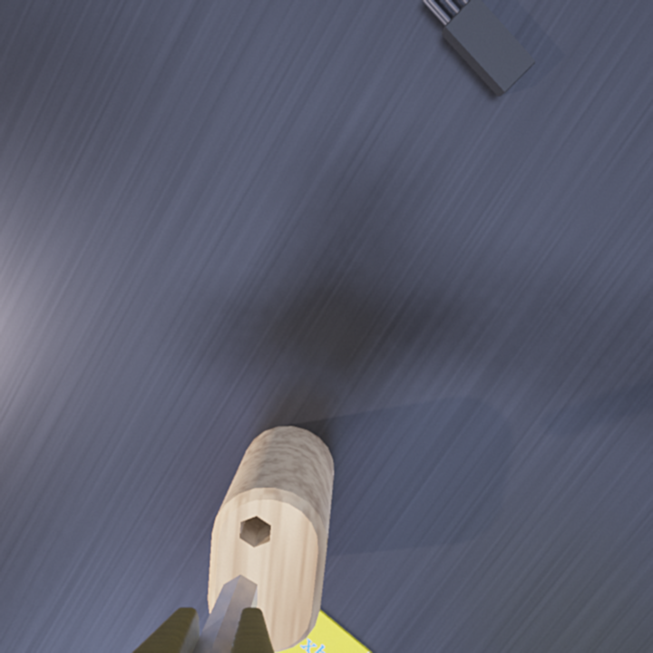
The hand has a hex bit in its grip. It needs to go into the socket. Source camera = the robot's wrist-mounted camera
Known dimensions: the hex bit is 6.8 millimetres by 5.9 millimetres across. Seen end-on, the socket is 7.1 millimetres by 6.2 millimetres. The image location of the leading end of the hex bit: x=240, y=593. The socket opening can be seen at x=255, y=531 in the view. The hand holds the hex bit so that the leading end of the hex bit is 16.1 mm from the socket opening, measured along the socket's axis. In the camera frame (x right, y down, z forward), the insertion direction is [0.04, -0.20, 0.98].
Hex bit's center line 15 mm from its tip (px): x=227, y=630
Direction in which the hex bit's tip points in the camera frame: [-0.02, 0.07, 1.00]
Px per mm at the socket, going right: 5.0
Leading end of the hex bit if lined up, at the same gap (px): x=239, y=581
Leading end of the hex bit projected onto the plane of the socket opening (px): x=256, y=542
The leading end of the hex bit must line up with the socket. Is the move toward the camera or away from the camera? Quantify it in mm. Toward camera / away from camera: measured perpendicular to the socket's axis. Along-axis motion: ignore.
2.2 mm toward
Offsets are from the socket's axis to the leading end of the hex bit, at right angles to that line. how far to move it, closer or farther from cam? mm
closer, 2.2 mm
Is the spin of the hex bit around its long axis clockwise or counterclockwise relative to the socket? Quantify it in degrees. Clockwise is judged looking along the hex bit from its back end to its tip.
5 deg counterclockwise
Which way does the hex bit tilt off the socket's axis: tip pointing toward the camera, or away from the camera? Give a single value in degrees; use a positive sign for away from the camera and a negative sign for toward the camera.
16
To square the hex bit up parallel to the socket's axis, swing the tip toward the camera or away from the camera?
Toward
